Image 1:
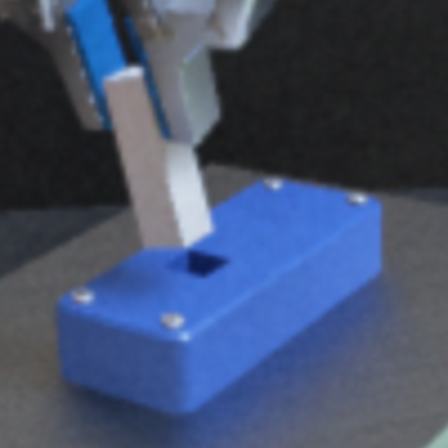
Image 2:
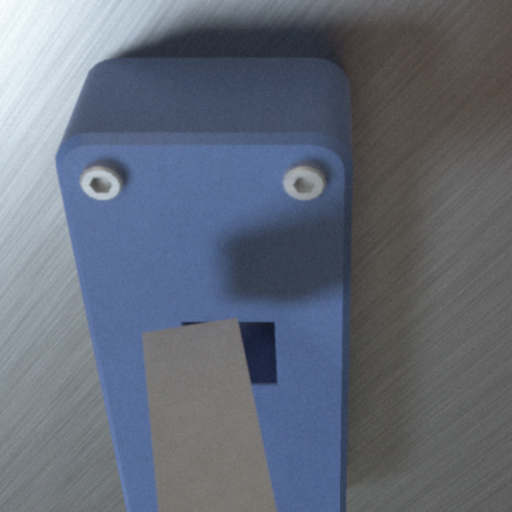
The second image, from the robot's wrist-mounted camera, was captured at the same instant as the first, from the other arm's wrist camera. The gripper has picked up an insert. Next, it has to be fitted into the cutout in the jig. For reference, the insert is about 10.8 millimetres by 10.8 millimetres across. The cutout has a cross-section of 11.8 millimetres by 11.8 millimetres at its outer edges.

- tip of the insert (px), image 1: (178, 240)
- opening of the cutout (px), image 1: (196, 262)
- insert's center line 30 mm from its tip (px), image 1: (145, 108)
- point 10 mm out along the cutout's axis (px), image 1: (194, 221)
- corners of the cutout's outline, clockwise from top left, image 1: (159, 266), (188, 249), (232, 259), (204, 277)
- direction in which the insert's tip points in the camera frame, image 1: [0.26, 0.96, 0.11]
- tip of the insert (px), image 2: (193, 355)
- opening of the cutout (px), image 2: (231, 354)
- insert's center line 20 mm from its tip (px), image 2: (215, 504)
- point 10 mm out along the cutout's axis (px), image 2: (224, 416)
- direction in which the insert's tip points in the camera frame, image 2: [-0.22, -0.56, 0.80]
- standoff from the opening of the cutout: 10.0 mm
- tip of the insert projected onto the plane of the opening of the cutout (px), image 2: (202, 295)
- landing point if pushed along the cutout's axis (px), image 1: (180, 282)
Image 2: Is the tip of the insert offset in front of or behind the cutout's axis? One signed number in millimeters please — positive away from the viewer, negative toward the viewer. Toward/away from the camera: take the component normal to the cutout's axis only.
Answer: -10.3
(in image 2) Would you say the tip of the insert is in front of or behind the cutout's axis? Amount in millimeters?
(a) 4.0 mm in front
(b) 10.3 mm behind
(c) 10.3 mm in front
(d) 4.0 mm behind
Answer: c
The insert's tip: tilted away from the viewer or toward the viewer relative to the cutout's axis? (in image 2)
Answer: away
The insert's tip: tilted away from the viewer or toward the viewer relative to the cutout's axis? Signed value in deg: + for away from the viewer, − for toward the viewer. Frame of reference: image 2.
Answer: 2.2
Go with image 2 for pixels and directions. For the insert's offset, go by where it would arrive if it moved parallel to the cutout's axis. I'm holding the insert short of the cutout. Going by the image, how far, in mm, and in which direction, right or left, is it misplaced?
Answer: 4.6 mm, left
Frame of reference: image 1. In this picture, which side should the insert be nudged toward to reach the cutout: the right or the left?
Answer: It should be nudged toward the right.
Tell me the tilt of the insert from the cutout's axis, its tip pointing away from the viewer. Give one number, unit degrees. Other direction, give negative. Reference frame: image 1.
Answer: -7.0
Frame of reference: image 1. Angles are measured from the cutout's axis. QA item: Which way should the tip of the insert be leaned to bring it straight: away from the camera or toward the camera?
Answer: The tip should be leaned 7.0° away from the camera.
